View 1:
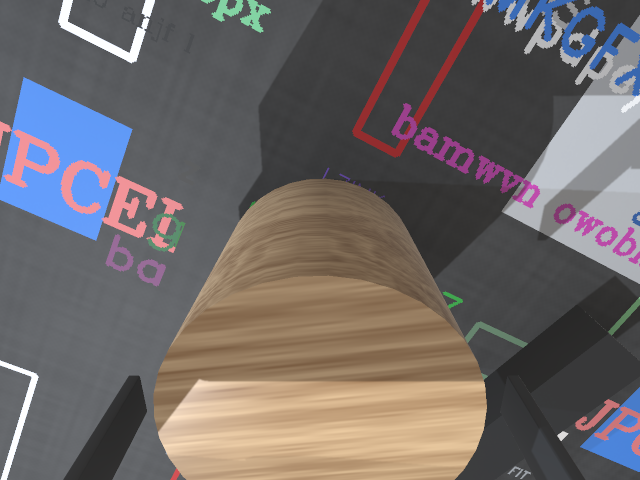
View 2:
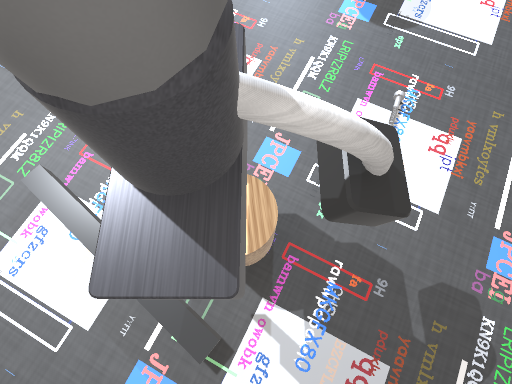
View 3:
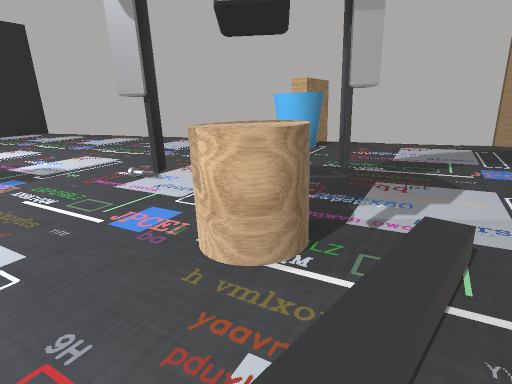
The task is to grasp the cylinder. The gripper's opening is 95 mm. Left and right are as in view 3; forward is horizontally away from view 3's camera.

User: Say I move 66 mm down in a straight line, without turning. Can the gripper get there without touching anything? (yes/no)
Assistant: no
